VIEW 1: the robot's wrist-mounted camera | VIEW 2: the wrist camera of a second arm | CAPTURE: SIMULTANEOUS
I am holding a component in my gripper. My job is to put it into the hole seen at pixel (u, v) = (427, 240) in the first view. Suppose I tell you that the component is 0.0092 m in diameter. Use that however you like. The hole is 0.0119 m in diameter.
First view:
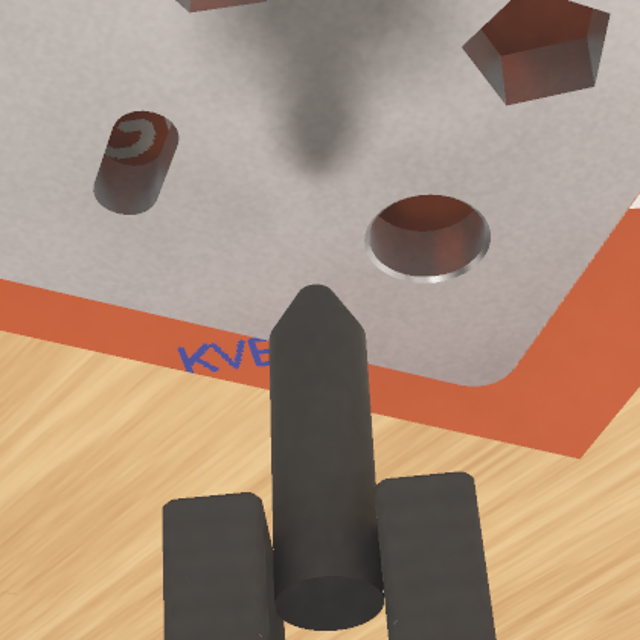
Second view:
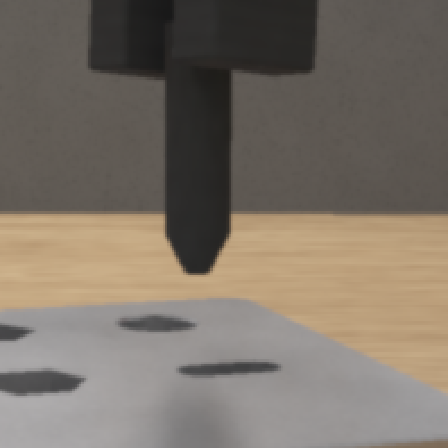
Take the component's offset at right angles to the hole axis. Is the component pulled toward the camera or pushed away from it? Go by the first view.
pulled

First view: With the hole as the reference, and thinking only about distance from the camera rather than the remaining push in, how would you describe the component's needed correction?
Further from the camera

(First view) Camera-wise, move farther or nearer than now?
Farther

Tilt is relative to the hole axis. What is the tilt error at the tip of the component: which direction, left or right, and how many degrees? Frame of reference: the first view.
Left, 2°

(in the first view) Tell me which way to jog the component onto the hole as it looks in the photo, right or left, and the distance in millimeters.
Right, 11 millimeters
